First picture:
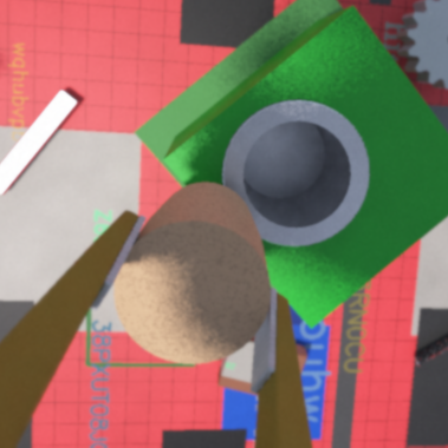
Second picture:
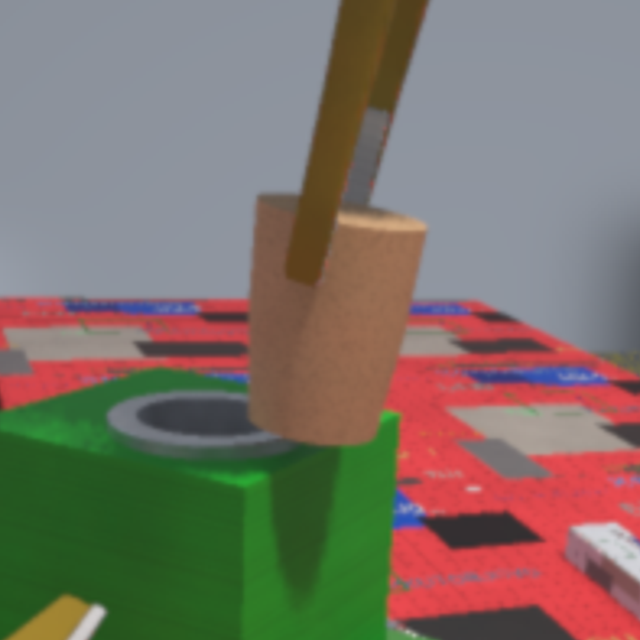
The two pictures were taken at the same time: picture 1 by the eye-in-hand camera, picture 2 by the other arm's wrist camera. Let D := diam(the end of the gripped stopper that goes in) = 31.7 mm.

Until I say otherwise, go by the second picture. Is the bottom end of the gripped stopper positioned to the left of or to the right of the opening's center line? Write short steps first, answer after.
Leading end at (312, 423), opening at (209, 416)
Gap along the axis ≈ 5.2 mm
Pushed straight in, it lands at (311, 447)
Its miss has a component of 102.5 px to the right
Scale that way ≈ 4.7 px/mm
Offset = 102.5 / 4.7 = 21.8 mm
Answer: Right
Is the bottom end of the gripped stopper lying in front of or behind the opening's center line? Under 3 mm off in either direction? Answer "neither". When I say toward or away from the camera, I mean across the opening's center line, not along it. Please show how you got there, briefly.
The second picture: leading end at (312, 423), opening at (209, 416)
The first picture: leading end at (205, 227), opening at (297, 175)
Let g be the gap along the axis, d the offset away from the second picture's camera, and s the offset to the right in the second picture
s ≈ 21.8 mm
In the second picture it looks -0.9 mm out along the axis: 0.96 g + 0.27 d - 0.01 s = -0.9
In the first picture it looks -4.7 mm out along the axis: 0.22 g + 0.82 d + 0.52 s = -4.7
Solving: g = 5.2 mm, d = -20.9 mm
Answer: In front
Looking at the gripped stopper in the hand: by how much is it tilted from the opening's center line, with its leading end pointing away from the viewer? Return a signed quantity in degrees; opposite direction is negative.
+1
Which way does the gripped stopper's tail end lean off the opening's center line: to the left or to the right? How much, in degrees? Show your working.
Leading end at (312, 423)
30 mm back along its center line: (333, 280)
If it were straight, that would be at (318, 278)
The difference has a component of 14.8 px to the right
At about 5.06 px/mm, that's 14.8 / 5.06 = 2.9 mm
Its tail end leans asin(2.9 / 30) = 6° that way, so its leading end points to the left
Answer: Right, 6 degrees
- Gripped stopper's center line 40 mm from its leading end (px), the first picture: (194, 287)
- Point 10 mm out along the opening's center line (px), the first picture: (302, 181)
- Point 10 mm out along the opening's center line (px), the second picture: (210, 371)
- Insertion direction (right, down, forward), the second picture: [-0.09, 0.93, 0.36]
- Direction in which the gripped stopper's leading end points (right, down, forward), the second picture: [-0.18, 0.91, 0.37]
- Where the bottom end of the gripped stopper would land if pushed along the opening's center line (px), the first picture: (205, 223)
